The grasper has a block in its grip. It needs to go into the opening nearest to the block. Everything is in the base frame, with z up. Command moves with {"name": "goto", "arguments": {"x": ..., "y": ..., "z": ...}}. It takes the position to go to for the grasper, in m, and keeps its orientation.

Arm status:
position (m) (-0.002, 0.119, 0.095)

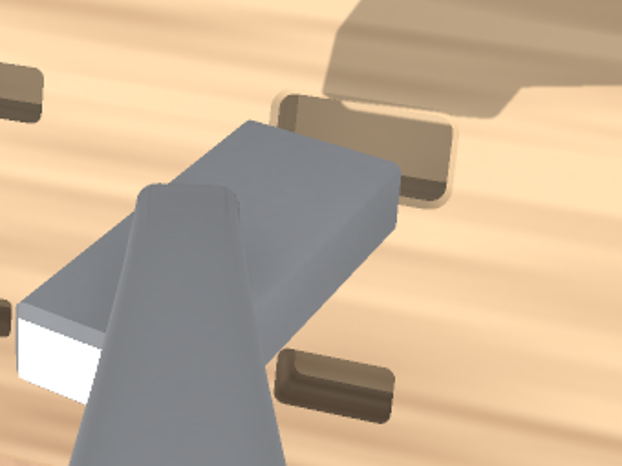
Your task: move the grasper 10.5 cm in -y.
{"name": "goto", "arguments": {"x": -0.002, "y": 0.014, "z": 0.095}}
